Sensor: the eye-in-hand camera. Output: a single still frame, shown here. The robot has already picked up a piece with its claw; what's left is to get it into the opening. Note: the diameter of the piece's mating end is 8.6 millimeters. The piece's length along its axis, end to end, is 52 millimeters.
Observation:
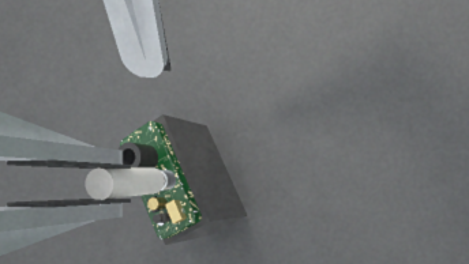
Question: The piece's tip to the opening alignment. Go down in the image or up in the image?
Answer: Up
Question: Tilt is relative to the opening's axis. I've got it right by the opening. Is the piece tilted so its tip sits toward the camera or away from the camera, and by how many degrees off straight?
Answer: Tip away from the camera, 9°
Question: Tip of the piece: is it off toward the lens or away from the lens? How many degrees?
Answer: Away from the lens, 9°
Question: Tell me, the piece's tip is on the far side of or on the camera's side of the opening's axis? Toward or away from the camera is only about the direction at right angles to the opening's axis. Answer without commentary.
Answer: Camera's side
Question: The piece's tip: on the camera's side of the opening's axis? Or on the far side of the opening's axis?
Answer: Camera's side
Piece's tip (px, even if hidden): [167, 179]
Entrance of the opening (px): [128, 157]
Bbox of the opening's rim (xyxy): [120, 148, 135, 166]
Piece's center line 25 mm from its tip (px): [139, 181]
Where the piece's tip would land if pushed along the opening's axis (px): [181, 180]
